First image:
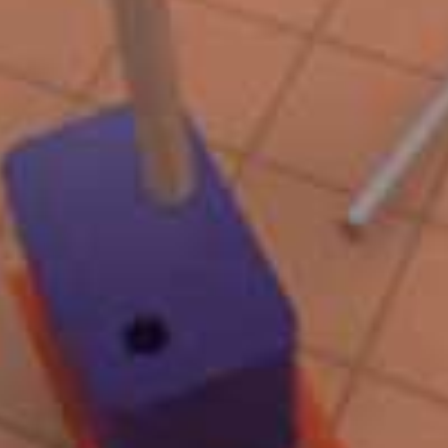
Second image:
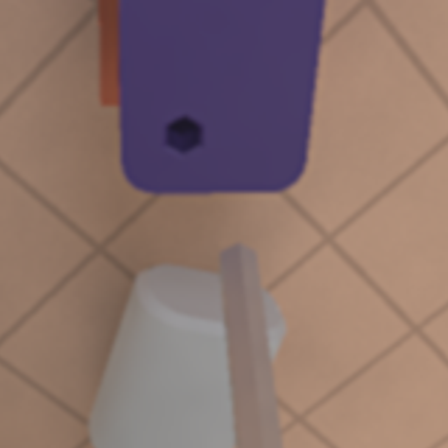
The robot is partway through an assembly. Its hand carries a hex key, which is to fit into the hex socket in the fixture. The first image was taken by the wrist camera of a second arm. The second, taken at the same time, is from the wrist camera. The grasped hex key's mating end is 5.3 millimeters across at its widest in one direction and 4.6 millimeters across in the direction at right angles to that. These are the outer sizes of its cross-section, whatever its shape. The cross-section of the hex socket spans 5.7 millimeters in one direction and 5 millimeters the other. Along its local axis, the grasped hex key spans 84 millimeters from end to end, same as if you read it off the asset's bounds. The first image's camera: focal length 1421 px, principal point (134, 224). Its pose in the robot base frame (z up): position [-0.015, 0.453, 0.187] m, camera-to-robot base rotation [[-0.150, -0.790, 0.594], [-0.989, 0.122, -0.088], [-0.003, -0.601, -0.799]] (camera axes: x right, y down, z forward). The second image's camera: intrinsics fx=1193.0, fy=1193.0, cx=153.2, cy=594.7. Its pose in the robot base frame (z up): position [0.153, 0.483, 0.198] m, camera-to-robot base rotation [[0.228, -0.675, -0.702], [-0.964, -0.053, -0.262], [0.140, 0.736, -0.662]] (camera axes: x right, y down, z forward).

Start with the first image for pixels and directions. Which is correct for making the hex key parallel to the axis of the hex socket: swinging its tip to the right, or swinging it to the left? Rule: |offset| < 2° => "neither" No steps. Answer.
neither
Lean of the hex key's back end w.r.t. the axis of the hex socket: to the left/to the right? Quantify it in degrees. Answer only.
left, 1°
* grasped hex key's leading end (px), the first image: (171, 187)
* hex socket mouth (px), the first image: (146, 335)
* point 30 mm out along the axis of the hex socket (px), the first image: (119, 193)
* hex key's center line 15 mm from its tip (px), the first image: (155, 97)
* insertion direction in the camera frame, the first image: [0.10, 0.57, 0.82]
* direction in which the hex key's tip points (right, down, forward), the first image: [0.13, 0.57, 0.81]
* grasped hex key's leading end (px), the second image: (237, 259)
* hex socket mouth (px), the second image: (183, 137)
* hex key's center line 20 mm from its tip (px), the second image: (248, 352)
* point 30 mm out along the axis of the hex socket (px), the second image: (195, 252)
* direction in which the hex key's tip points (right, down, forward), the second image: [-0.01, -0.73, 0.68]
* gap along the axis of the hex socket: 30 mm
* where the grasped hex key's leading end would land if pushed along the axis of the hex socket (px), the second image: (220, 145)
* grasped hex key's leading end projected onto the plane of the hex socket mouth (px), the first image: (190, 328)
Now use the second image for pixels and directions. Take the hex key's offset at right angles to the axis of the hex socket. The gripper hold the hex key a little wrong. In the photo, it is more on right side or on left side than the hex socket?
Right side
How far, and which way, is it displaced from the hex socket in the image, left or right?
5 mm right
